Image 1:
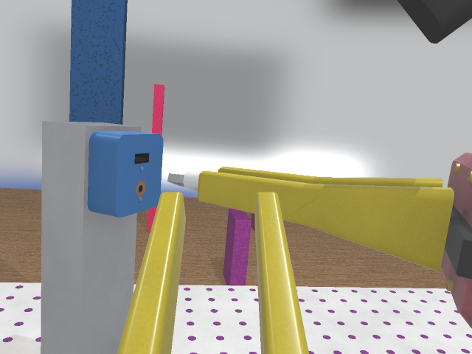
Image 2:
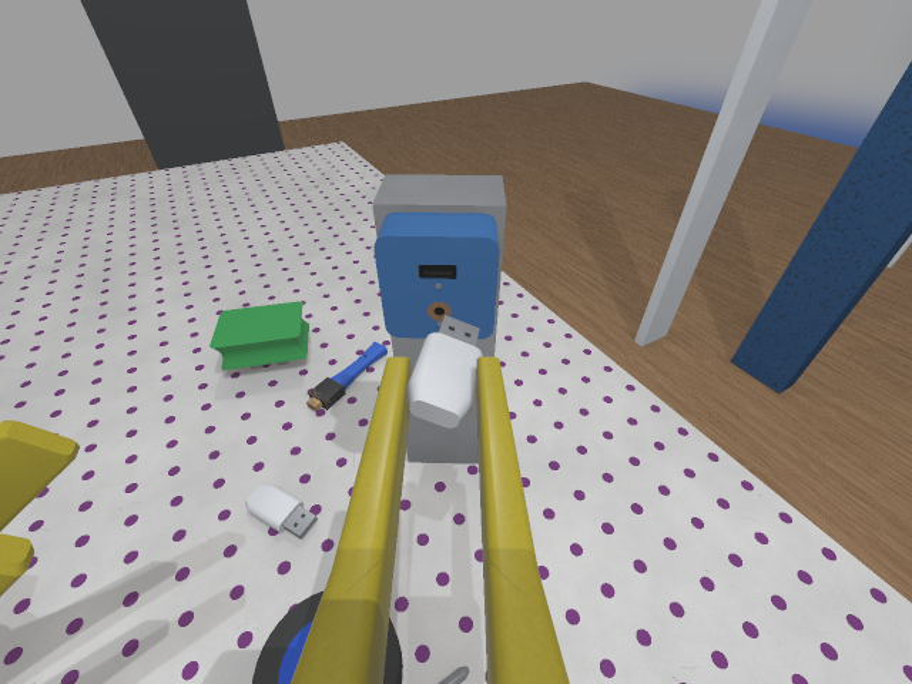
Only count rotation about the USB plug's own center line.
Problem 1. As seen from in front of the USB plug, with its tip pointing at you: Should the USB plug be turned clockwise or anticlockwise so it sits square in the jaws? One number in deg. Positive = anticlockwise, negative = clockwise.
-19.2

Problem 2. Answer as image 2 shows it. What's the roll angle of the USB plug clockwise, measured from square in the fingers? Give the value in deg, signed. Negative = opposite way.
19.2

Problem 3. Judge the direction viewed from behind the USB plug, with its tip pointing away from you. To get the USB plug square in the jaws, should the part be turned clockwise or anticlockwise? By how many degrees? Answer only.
19.2° anticlockwise

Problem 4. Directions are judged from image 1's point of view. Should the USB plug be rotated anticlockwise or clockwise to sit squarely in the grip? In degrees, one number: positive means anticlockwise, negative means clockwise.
19.2
